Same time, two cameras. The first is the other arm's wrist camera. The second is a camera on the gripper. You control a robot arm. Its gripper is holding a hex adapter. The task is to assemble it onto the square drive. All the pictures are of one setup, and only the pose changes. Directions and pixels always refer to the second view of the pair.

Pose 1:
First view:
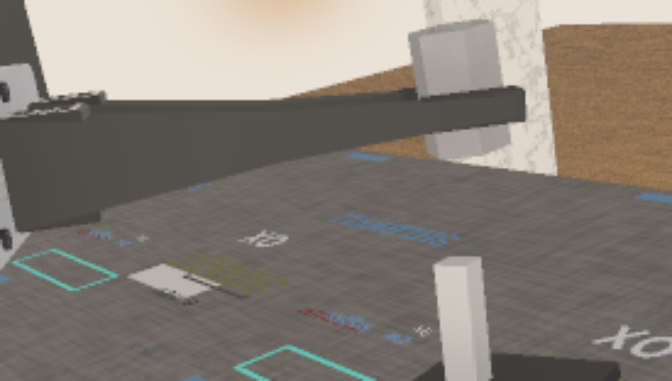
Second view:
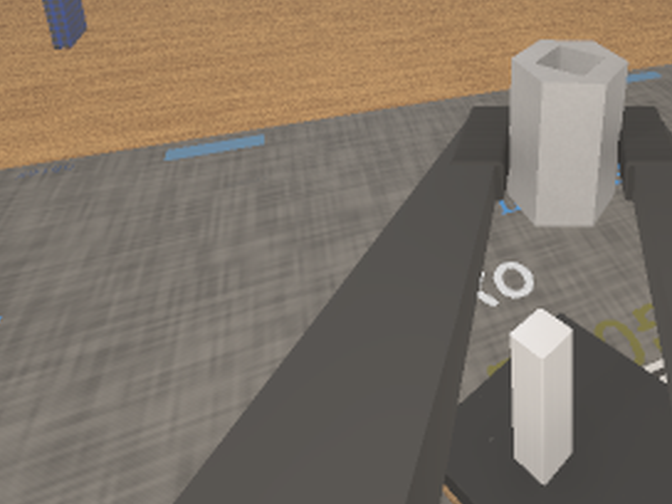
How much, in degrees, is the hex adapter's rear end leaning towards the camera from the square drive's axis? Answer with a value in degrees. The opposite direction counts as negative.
4
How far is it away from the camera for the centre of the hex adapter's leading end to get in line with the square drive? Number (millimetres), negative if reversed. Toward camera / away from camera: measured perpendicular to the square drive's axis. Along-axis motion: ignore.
-4.8
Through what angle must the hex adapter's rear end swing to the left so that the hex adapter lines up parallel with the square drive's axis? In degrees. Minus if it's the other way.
3
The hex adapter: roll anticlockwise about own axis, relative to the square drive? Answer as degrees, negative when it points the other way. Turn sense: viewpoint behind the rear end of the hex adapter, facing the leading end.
14
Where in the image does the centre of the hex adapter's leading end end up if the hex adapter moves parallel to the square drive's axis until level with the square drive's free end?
(561, 313)

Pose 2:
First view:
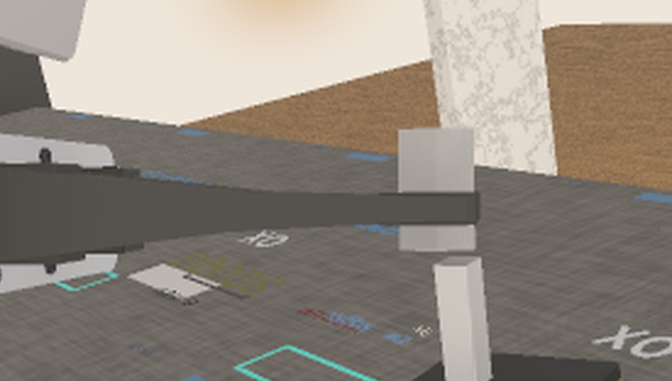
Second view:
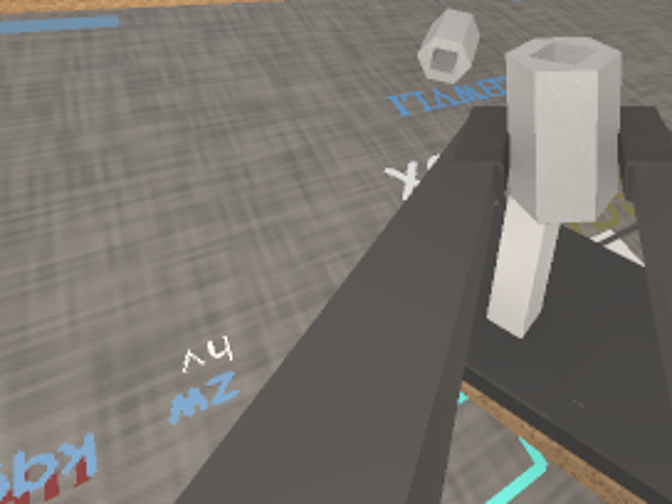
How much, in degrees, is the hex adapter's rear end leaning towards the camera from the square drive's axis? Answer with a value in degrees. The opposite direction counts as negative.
-4
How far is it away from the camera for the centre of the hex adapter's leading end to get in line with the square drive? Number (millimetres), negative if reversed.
4.0
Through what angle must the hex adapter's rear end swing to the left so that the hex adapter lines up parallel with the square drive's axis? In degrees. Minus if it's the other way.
-11
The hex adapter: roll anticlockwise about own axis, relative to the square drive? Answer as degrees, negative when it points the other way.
-1
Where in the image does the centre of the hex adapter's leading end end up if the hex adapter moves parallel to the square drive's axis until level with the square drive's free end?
(559, 213)

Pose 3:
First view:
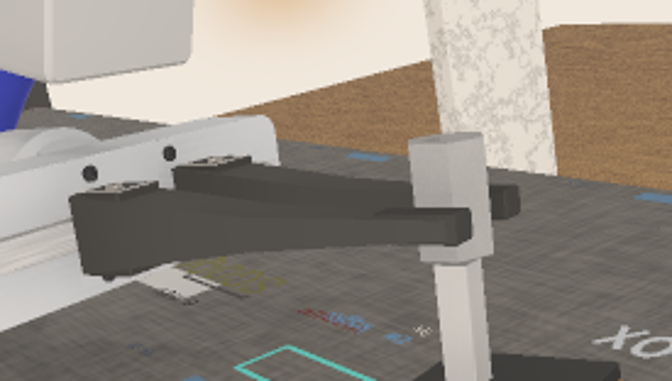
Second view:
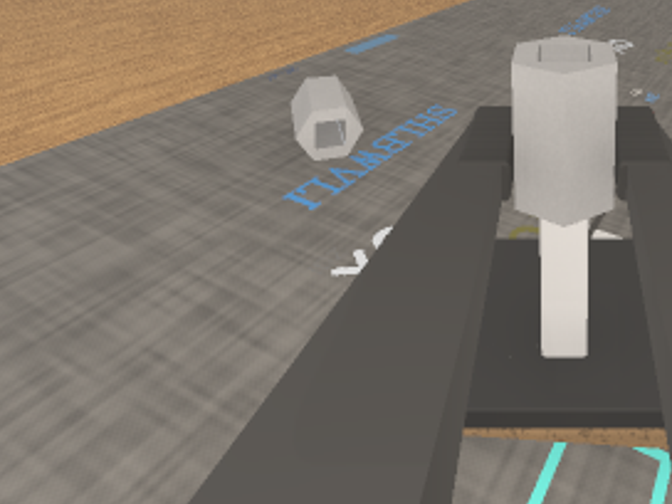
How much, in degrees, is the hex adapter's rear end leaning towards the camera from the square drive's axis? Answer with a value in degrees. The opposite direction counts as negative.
0
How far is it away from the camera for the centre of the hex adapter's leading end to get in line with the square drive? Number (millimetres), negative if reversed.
0.0
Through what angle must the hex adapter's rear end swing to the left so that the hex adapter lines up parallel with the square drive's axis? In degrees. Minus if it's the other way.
0
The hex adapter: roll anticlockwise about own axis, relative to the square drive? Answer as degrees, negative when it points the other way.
0
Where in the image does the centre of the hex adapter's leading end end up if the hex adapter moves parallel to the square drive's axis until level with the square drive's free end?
(564, 203)

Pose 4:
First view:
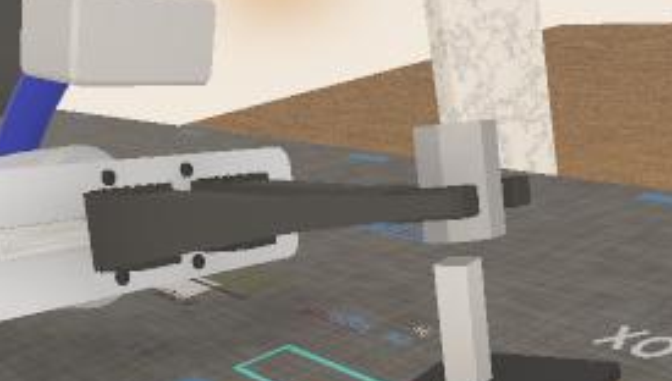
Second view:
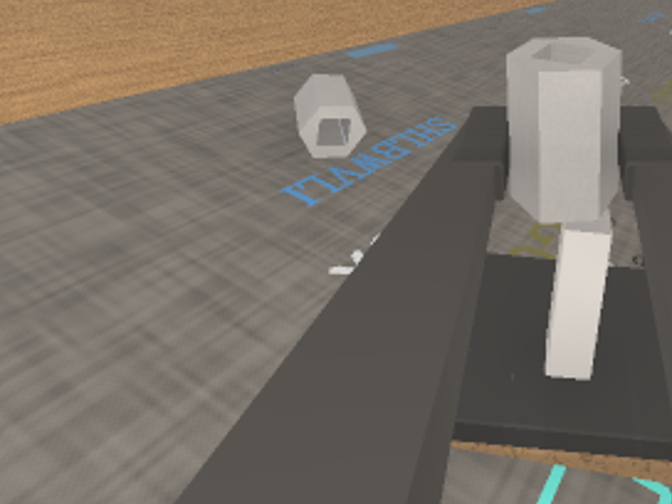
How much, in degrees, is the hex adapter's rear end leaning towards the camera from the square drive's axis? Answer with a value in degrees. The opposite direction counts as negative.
4
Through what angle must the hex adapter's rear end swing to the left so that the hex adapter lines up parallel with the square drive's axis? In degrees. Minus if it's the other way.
-6
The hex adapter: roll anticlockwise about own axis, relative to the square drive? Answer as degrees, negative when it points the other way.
-24
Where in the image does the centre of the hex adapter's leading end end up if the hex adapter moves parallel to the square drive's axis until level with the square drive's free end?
(561, 215)
